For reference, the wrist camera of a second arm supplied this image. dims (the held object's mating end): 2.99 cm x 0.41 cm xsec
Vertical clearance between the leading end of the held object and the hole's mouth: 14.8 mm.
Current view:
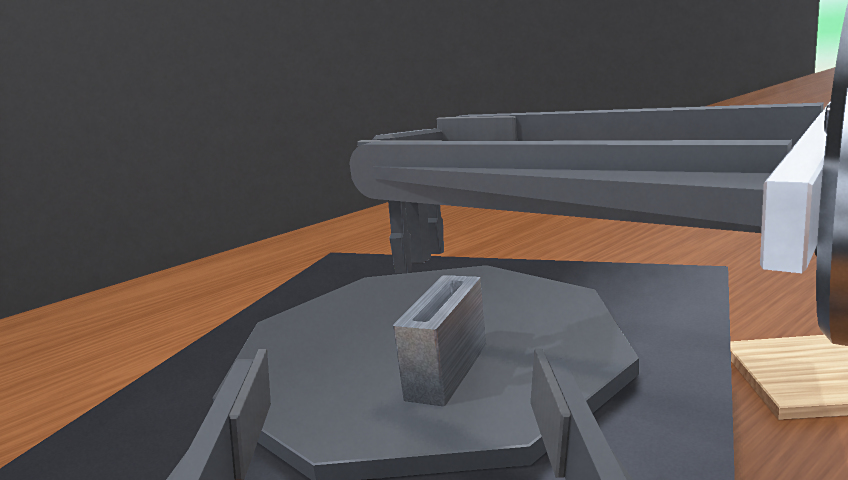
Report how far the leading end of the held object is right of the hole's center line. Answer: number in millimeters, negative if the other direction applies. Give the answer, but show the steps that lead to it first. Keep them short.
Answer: Lower end at [420, 261], hole at [439, 299]
Gap along the axis ≈ 14.8 mm
Pushed straight in, it lands at [426, 308]
Its miss has a component of 14.1 px left
Scale that way ≈ 3.31 px/mm
Offset = 14.1 / 3.31 = 4.3 mm
=> -4.3

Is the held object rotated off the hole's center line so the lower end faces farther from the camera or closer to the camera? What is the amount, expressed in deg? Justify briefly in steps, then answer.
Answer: Lower end at [420, 261]
30 mm back along its center line: [411, 158]
If it were straight, that would be at [408, 160]
The difference has a component of 2.4 px farther from the camera
At about 0.65 px/mm, that's 2.4 / 0.65 = 3.7 mm
Its top leans asin(3.7 / 30) = 7° that way, so its lower end points closer to the camera
=> 7° closer

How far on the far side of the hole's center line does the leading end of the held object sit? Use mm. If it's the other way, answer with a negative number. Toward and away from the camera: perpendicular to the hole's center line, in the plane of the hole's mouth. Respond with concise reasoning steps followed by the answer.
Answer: Lower end at [420, 261], hole at [439, 299]
Gap along the axis ≈ 14.8 mm
Pushed straight in, it lands at [426, 308]
Its miss has a component of 7.0 px closer to the camera
Scale that way ≈ 1.31 px/mm
Offset = 7.0 / 1.31 = 5.3 mm
=> -5.3

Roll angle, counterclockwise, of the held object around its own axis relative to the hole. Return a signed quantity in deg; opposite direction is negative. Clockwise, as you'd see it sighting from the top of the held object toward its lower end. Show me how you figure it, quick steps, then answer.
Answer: Across its lower end, its midline runs from [414, 261] to [427, 261]
Matched to the hole, that would run from [414, 261] to [427, 261]
So it's rolled about 0°
=> 0

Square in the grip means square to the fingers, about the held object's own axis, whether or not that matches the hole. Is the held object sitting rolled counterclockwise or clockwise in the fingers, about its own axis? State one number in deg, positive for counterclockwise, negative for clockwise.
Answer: +13

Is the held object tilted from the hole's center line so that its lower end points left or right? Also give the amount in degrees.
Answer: 2° left

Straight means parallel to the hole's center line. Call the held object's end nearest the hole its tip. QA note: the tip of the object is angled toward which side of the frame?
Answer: Left

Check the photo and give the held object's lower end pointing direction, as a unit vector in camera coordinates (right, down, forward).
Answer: [0.09, 0.98, 0.18]

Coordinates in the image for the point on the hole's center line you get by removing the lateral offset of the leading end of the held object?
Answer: [434, 254]
